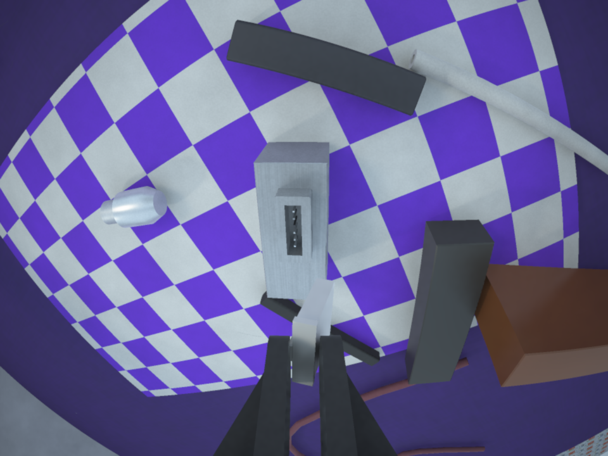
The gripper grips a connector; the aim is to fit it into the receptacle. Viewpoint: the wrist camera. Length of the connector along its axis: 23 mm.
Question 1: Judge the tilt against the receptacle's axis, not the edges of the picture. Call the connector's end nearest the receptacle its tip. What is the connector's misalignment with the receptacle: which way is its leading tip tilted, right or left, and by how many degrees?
Right, 12 degrees

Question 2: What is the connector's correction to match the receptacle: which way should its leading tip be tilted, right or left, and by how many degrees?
Left, 12 degrees

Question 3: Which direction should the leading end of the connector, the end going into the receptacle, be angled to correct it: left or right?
left

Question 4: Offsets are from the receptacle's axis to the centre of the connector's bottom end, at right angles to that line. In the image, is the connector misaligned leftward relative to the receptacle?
No

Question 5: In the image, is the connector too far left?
No

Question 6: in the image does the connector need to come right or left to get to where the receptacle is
left

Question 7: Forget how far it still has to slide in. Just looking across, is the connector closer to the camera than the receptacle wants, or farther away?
farther away

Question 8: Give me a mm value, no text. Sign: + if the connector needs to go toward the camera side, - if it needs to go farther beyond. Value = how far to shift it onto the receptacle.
8

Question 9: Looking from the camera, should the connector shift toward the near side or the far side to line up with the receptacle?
Near side

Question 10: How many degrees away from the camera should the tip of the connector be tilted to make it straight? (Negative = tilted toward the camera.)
-6°

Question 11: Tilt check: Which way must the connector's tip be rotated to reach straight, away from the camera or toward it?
The tip must be rotated 6° toward the camera.

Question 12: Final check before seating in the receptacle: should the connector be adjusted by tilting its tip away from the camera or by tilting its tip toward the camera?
It should be adjusted by tilting its tip 6° toward the camera.
